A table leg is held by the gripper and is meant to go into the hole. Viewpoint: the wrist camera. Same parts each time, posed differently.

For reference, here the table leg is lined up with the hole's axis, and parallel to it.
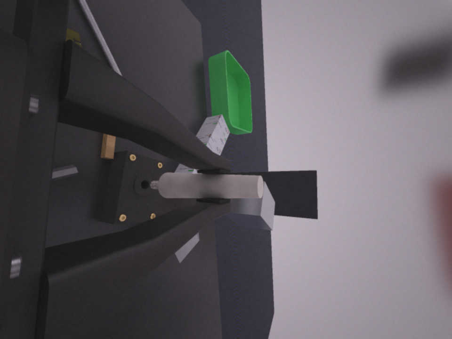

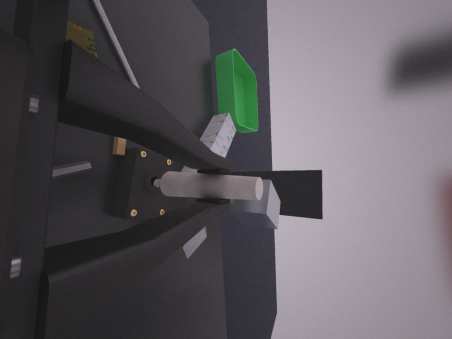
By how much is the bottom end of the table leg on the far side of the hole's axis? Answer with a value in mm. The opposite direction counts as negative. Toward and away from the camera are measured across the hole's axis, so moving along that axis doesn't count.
-2

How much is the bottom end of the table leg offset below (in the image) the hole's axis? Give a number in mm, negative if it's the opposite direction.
2
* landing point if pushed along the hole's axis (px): [153, 182]

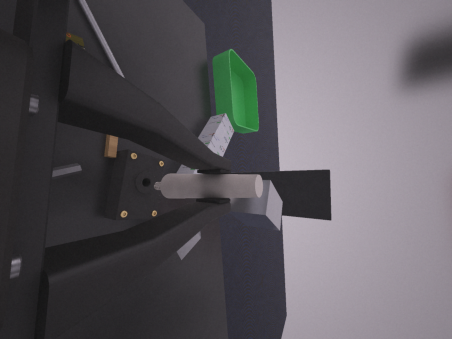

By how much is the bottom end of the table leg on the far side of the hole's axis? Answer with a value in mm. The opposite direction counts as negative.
2

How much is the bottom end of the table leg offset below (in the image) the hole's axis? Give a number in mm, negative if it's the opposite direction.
3
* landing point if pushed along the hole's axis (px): [148, 185]

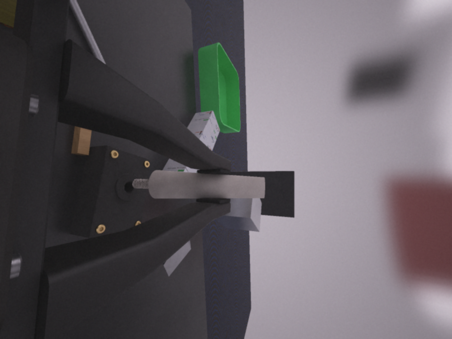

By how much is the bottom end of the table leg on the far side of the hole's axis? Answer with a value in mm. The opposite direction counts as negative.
2

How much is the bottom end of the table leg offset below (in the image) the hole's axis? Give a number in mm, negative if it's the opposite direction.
-3
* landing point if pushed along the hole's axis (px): [131, 183]

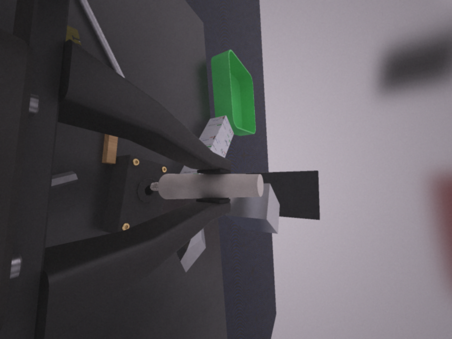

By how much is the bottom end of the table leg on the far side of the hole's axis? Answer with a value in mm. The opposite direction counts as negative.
4

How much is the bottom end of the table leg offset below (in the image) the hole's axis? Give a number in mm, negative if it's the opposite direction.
-4
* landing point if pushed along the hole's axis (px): [153, 186]

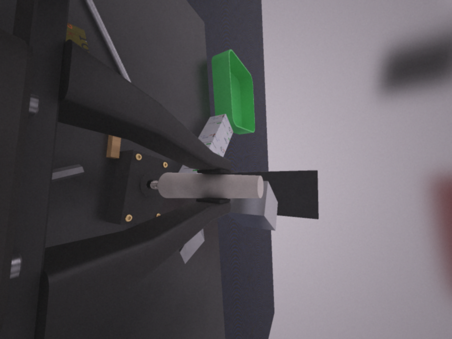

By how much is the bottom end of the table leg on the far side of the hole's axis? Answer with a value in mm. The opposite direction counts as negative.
-1

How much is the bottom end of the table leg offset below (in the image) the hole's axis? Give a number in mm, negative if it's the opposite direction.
0
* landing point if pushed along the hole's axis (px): [149, 184]

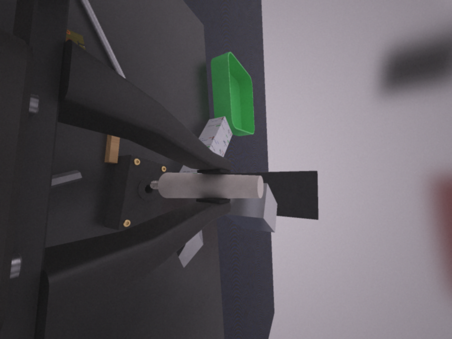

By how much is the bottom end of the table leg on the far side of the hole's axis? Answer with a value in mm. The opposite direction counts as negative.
-1

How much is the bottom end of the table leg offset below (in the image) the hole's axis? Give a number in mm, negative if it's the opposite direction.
-4
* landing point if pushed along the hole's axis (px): [149, 184]

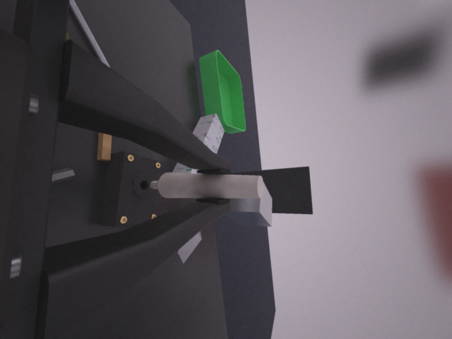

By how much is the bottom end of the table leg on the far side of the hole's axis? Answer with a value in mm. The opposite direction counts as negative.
2
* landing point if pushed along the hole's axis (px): [146, 185]
